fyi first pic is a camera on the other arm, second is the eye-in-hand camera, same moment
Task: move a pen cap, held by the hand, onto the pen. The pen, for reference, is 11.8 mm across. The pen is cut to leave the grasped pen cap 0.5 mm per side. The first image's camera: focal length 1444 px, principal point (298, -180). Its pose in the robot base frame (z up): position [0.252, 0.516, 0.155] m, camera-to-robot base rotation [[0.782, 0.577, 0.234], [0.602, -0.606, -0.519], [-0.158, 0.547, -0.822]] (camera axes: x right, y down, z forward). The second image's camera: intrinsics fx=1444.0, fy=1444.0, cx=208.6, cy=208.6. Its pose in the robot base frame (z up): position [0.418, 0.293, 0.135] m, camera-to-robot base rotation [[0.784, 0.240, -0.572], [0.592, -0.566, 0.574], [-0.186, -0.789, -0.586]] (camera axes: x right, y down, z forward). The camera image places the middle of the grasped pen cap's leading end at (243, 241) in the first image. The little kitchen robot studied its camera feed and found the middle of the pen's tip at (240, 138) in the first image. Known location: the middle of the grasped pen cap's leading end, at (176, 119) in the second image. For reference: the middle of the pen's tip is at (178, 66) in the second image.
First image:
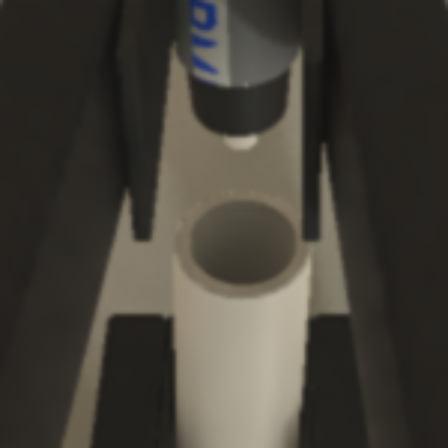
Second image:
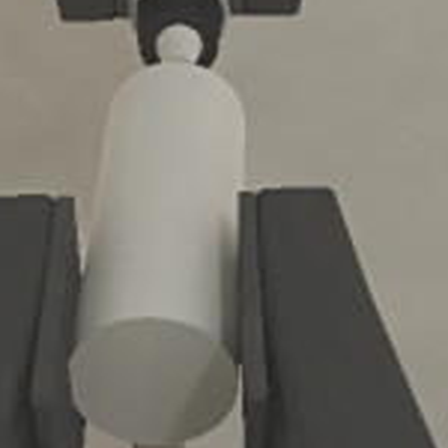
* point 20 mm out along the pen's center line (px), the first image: (244, 258)
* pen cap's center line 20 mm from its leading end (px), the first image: (240, 350)
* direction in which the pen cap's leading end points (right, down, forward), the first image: [0.04, -0.84, -0.54]
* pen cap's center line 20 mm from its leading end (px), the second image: (167, 219)
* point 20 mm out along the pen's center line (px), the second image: (177, 153)
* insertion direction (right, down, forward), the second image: [-0.01, -0.59, 0.81]
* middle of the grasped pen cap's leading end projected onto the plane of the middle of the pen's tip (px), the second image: (177, 56)
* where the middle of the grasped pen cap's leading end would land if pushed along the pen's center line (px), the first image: (240, 148)

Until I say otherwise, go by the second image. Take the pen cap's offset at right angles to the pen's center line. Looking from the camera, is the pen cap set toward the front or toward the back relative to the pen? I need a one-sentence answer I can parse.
It is set toward the front.

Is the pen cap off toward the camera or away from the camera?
toward the camera

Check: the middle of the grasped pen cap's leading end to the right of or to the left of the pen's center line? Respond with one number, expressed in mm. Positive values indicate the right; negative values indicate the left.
-0.1

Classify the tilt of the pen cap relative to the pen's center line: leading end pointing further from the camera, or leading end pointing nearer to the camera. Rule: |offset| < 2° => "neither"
neither

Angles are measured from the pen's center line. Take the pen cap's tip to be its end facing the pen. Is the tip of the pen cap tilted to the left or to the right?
The tip is tilted to the right.

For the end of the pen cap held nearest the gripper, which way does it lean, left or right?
left

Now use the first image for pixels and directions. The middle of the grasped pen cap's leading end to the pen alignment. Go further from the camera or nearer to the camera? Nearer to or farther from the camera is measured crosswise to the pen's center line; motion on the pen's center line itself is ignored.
further

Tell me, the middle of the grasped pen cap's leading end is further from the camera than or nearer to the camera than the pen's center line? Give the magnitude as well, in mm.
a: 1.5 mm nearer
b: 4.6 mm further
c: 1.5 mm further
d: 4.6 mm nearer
a
